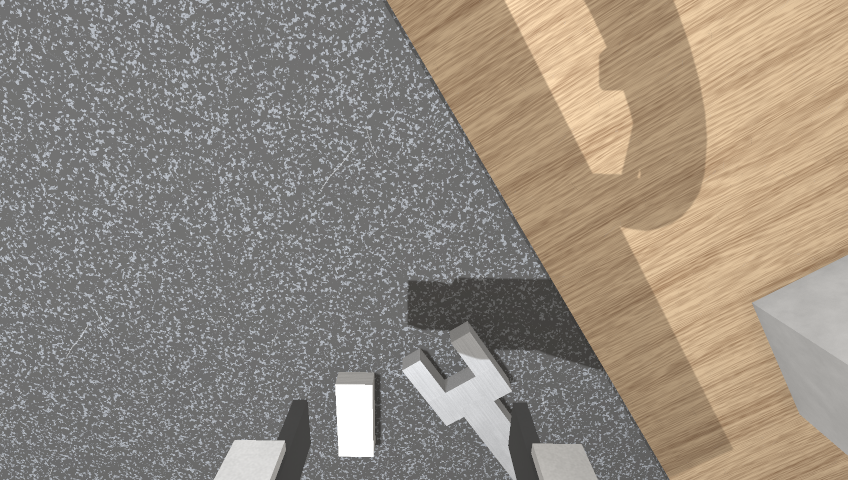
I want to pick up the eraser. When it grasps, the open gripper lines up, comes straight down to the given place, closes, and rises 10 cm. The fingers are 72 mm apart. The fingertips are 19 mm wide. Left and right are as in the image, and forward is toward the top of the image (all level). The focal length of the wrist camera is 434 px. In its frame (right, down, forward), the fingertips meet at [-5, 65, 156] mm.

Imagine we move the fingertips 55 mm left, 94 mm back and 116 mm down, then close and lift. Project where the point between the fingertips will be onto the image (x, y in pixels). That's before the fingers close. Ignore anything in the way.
[335, 410]

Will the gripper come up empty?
No
